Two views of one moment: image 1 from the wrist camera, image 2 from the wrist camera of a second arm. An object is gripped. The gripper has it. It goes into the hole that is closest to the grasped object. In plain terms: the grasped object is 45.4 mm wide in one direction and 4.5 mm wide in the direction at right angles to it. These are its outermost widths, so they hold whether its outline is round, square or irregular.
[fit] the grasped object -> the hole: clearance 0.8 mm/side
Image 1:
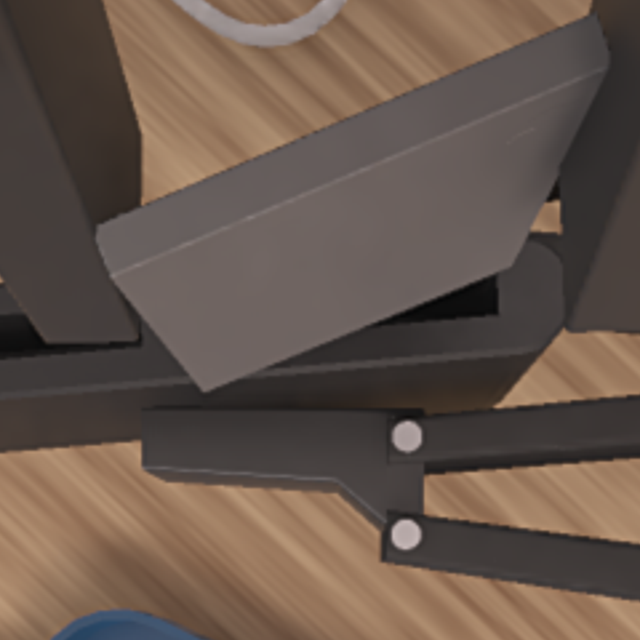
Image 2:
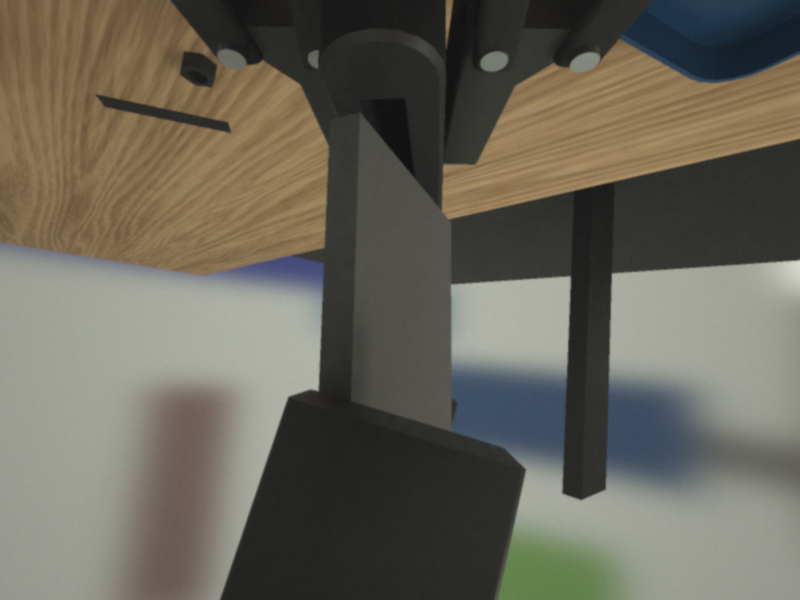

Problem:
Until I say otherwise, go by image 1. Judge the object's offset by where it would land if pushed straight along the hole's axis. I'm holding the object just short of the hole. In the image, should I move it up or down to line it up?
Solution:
up
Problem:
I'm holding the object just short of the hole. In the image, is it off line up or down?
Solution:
down
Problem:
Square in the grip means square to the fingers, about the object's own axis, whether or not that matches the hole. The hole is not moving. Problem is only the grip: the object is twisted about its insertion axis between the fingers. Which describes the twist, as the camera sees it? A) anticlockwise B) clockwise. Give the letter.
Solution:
A
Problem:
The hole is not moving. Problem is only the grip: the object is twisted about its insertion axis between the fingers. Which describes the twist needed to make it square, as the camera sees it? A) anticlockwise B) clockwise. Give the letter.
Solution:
B
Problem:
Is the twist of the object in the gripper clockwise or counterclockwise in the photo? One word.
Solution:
counterclockwise
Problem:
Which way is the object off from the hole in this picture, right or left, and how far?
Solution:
Right, 2.9 mm
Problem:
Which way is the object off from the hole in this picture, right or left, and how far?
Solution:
Right, 2.9 mm
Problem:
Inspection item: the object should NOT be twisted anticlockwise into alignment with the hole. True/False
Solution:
True
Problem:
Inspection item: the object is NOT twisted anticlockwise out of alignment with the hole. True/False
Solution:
False
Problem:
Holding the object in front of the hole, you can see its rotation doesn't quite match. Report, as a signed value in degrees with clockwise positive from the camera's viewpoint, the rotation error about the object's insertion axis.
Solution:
-16.7 degrees
